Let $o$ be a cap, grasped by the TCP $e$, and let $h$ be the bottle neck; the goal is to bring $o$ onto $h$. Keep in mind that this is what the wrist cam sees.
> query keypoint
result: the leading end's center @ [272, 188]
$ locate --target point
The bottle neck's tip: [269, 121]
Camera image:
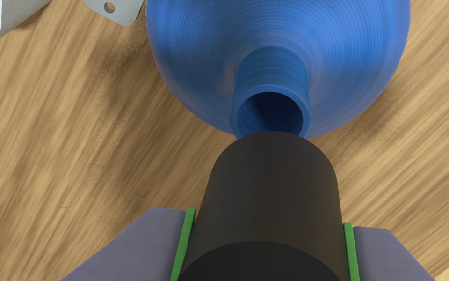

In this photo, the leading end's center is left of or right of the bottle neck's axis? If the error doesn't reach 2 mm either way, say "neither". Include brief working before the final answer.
Leading end at [272, 188], bottle neck at [269, 121]
Gap along the axis ≈ 18.2 mm
Pushed straight on, it lands at [275, 122]
Its miss has a component of 6.1 px right
Scale that way ≈ 5.92 px/mm
Offset = 6.1 / 5.92 = 1.0 mm
Answer: neither
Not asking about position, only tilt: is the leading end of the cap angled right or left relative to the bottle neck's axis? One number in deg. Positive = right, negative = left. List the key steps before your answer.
Leading end at [272, 188]
10 mm back along its center line: [269, 227]
If it were straight, that would be at [270, 237]
The difference has a component of 2.2 px left
At about 7.95 px/mm, that's 2.2 / 7.95 = 0.3 mm
Its back end leans asin(0.3 / 10) = 2° that way, so its leading end points right
Answer: 2
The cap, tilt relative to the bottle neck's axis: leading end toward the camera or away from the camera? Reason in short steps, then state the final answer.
If it were straight, the cap would be seen about 38° from end-on
It's seen about 29° from end-on
Its back end leans 38 - 29 = 9° toward the camera, so its leading end points away from the camera
Answer: Away
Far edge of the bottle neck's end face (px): [268, 154]
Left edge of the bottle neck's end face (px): [229, 119]
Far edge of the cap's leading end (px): [269, 241]
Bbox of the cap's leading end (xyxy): [209, 130, 337, 242]
